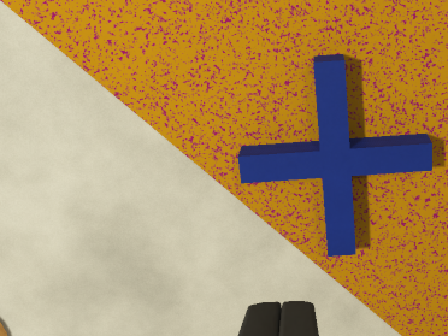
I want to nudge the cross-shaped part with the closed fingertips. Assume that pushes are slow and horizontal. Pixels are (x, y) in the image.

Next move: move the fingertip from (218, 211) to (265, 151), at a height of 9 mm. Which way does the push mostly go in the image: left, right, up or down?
up

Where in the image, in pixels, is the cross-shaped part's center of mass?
(335, 158)

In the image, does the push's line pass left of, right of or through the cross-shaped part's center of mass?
Left of it

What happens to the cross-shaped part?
It slides, and turns clockwise by about 20° (seen from above).
